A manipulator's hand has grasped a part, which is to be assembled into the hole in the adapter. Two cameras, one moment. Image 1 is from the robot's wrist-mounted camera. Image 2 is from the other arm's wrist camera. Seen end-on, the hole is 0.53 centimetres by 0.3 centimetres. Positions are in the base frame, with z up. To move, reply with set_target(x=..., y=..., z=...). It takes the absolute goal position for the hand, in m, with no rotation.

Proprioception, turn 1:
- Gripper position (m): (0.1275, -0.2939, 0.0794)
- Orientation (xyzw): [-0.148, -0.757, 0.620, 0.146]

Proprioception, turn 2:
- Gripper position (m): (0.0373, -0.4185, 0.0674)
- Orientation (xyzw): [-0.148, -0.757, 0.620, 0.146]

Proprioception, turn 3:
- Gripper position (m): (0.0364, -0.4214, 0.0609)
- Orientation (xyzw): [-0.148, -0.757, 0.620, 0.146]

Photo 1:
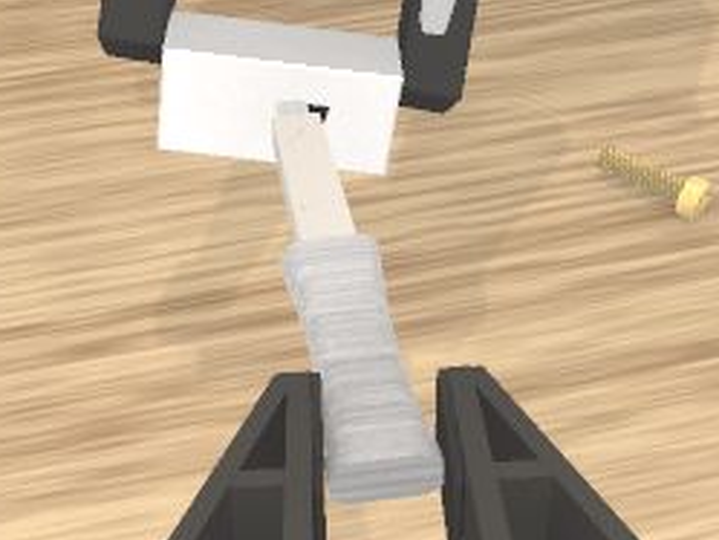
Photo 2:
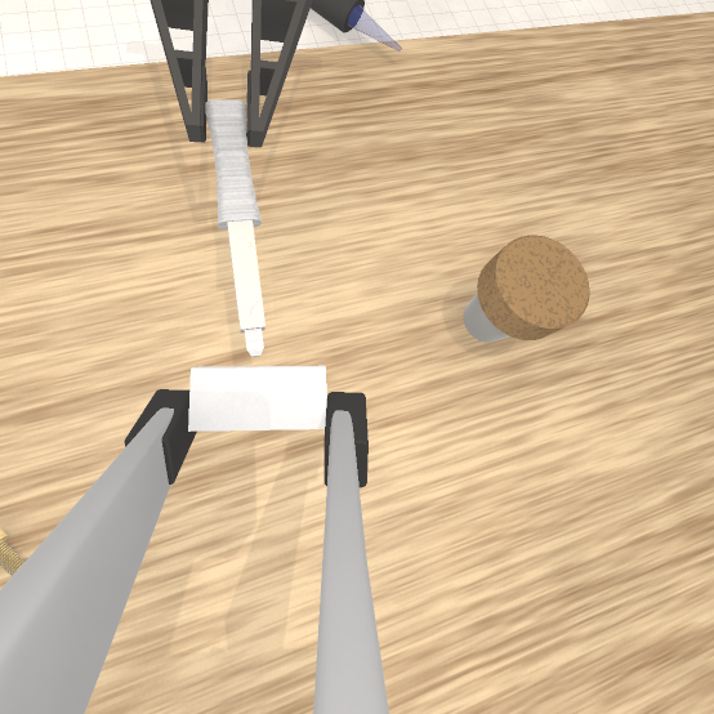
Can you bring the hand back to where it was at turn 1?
set_target(x=0.1275, y=-0.2939, z=0.0794)
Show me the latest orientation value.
[-0.148, -0.757, 0.620, 0.146]
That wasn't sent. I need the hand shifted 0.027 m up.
set_target(x=0.0364, y=-0.4214, z=0.0879)
